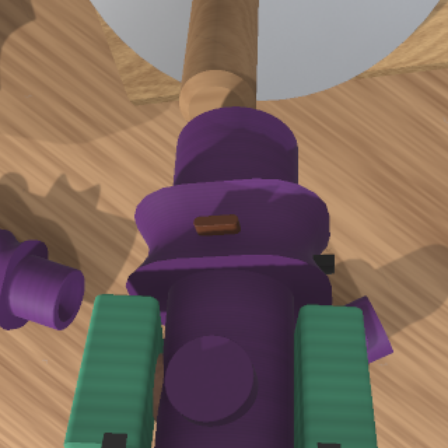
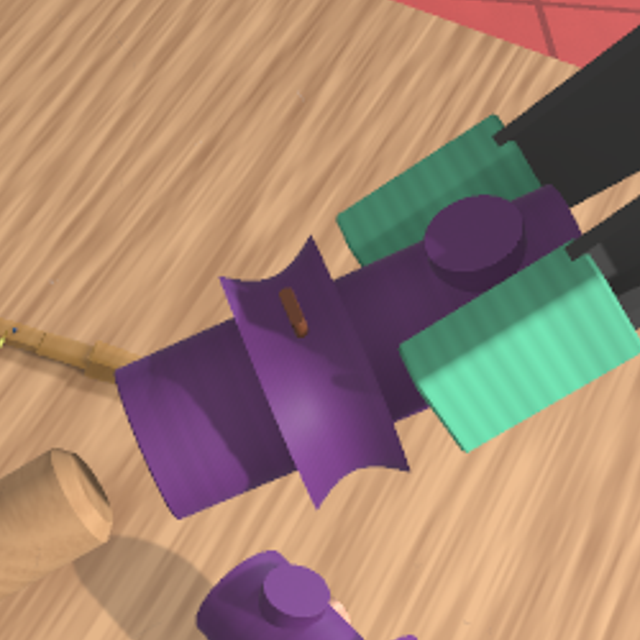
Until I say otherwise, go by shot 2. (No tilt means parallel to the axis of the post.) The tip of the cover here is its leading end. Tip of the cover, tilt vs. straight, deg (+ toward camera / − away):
6°

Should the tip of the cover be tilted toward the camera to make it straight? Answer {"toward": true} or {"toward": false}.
{"toward": false}

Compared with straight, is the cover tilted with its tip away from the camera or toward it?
It's tilted with its tip toward the camera.

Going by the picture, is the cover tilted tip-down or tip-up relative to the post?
tip-up

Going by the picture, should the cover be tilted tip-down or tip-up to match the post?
tip-down

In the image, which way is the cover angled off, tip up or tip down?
Tip up

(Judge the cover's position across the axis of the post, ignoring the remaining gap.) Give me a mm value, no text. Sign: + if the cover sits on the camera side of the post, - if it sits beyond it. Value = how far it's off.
-4.5

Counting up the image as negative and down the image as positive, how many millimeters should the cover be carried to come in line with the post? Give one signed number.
+1.4 mm

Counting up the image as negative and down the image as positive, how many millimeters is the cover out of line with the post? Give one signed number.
-1.4 mm
